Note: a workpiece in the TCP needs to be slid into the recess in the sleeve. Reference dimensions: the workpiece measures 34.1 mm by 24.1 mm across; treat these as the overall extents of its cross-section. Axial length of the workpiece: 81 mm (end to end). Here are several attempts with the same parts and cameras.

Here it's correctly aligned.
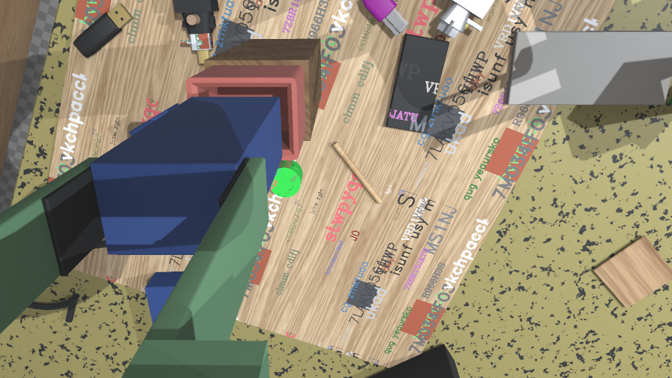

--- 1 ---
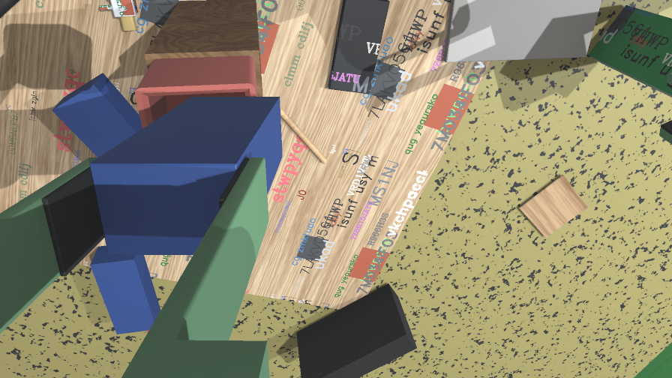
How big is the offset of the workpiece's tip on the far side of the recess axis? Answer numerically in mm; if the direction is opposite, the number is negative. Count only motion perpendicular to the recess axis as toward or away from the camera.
-5
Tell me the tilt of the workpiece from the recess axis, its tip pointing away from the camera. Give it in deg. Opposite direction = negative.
7.4
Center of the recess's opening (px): [201, 127]
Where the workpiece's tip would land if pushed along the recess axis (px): [238, 122]
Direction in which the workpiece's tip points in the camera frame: [0.02, -0.37, 0.93]

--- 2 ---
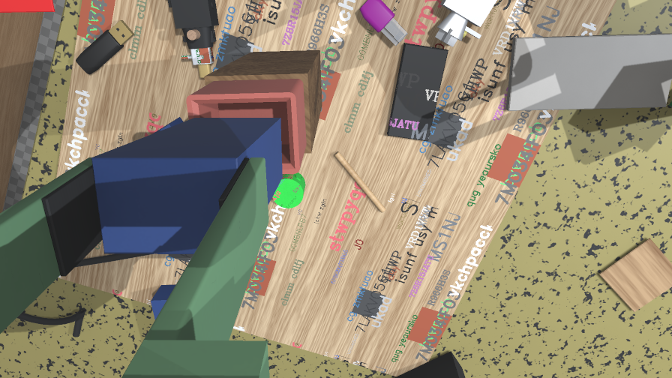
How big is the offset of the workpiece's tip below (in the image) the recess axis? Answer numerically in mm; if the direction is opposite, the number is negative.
2
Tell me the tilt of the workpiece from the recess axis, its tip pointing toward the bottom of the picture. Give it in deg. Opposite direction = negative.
6.1
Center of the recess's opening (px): [244, 135]
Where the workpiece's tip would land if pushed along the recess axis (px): [244, 140]
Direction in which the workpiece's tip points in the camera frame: [0.02, -0.26, 0.97]

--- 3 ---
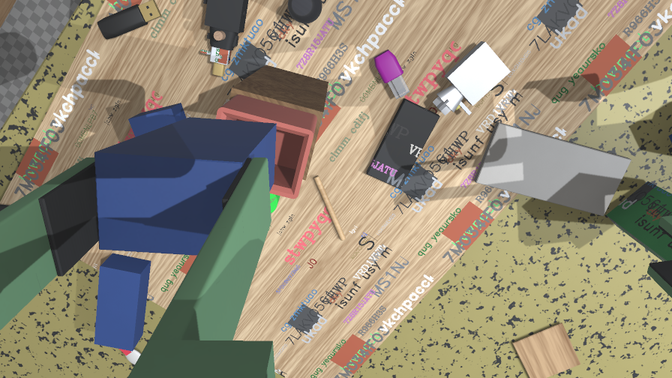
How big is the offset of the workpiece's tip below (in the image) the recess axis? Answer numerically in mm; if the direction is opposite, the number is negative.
-10
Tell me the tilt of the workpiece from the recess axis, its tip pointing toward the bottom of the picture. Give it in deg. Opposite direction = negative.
5.6
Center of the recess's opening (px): [258, 154]
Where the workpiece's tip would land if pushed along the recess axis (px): [246, 132]
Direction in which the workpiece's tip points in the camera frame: [-0.02, -0.25, 0.97]
